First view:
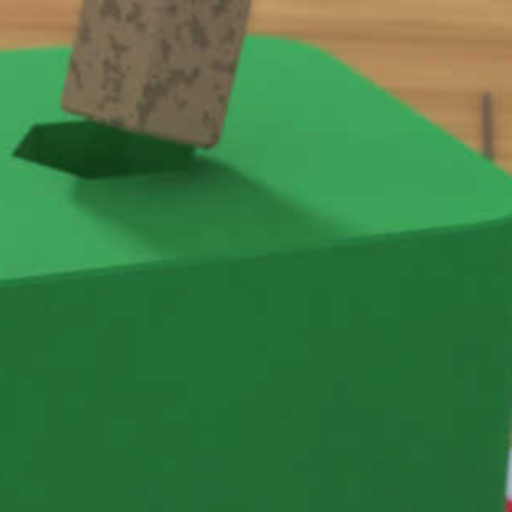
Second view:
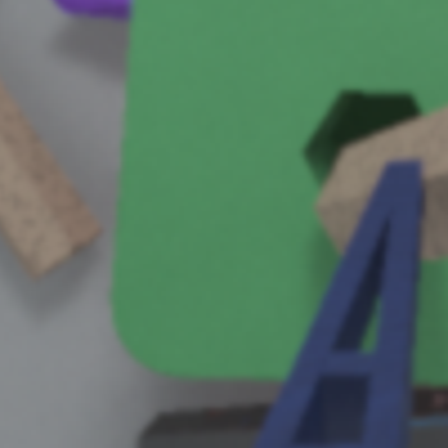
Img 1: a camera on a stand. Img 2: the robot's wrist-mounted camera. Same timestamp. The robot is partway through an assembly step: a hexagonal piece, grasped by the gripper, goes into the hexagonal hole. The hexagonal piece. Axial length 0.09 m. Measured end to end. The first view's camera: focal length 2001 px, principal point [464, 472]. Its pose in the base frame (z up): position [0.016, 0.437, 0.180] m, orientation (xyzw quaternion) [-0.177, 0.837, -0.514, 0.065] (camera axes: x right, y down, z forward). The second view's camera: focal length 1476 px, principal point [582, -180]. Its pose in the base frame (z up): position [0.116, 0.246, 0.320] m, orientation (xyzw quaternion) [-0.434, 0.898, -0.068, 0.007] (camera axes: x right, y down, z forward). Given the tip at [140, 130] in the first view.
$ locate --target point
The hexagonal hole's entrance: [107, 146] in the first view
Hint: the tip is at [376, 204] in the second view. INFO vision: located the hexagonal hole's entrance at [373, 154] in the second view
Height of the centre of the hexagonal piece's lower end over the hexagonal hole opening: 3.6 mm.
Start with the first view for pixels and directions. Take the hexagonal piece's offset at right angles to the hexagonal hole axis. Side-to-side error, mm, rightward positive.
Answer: 3.1 mm
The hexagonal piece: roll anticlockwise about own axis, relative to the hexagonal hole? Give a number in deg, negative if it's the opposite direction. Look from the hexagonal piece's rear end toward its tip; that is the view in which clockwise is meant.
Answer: +4
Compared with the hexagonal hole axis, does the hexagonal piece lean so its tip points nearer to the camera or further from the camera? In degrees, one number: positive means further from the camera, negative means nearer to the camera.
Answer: -16
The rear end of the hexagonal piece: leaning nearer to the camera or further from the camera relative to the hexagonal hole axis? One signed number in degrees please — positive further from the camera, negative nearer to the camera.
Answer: +16
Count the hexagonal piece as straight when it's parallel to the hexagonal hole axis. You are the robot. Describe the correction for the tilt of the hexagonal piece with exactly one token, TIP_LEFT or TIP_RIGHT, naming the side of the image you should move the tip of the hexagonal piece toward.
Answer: TIP_RIGHT
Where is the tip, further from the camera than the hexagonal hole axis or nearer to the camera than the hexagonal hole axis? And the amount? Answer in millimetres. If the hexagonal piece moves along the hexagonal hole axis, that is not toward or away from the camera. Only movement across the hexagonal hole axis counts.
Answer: 5.5 mm nearer
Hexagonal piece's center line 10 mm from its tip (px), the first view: [164, 26]
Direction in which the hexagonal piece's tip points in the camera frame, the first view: [-0.25, 0.95, 0.16]
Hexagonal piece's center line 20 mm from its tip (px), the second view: [414, 196]
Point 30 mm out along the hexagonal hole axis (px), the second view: [349, 179]
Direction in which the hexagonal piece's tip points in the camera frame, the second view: [-0.35, 0.28, 0.89]
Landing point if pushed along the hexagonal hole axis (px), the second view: [379, 201]
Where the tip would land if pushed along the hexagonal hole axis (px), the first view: [140, 166]
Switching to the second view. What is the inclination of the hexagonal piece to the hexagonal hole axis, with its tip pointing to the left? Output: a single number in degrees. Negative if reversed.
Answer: +18
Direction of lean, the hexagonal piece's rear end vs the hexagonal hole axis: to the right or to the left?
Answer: Right
